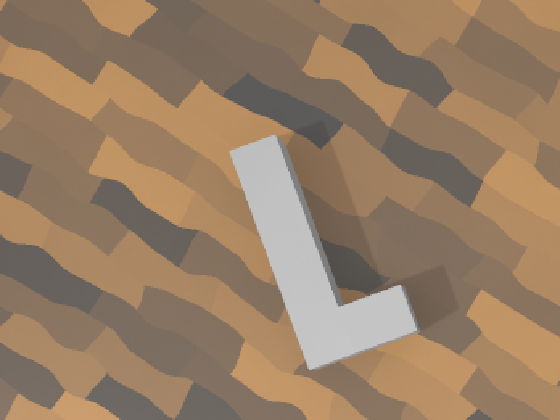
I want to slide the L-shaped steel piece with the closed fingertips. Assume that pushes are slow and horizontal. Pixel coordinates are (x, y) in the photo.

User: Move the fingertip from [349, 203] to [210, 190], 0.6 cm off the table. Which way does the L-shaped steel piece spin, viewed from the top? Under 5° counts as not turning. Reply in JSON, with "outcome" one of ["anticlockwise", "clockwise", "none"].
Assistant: {"outcome": "anticlockwise"}
